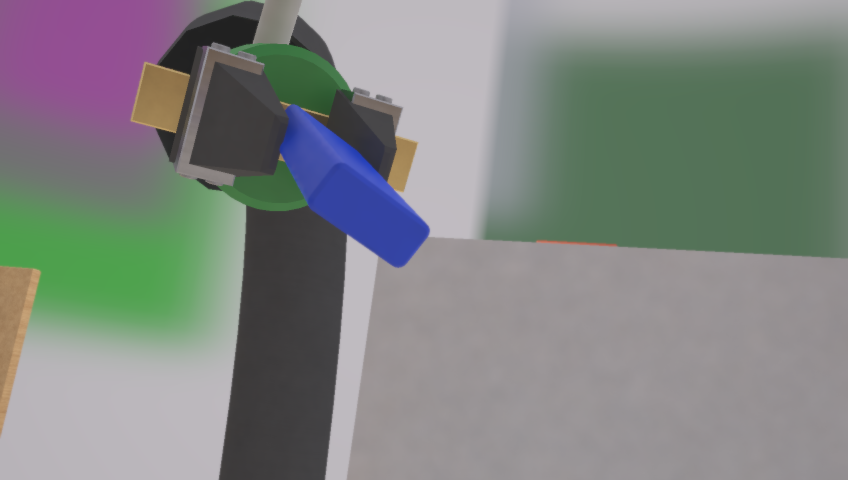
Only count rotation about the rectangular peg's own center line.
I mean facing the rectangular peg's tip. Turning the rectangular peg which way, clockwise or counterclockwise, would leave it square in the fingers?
Counterclockwise
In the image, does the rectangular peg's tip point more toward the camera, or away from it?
Toward
